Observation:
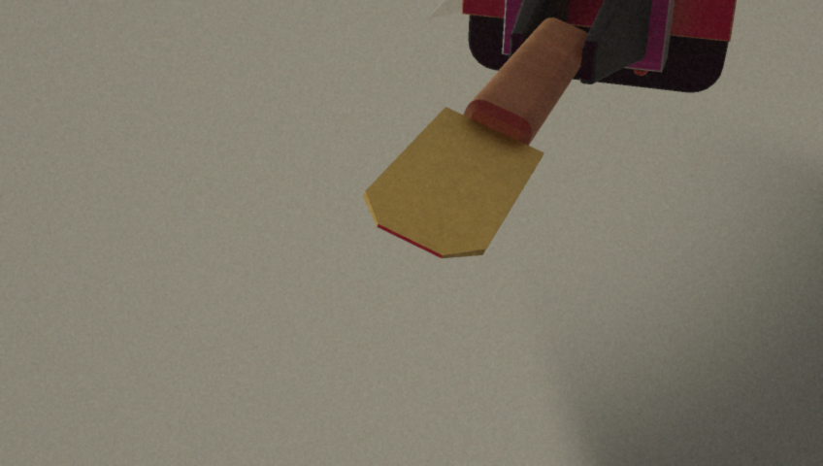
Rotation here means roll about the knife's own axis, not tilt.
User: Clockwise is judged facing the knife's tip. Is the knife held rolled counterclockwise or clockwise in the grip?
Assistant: clockwise
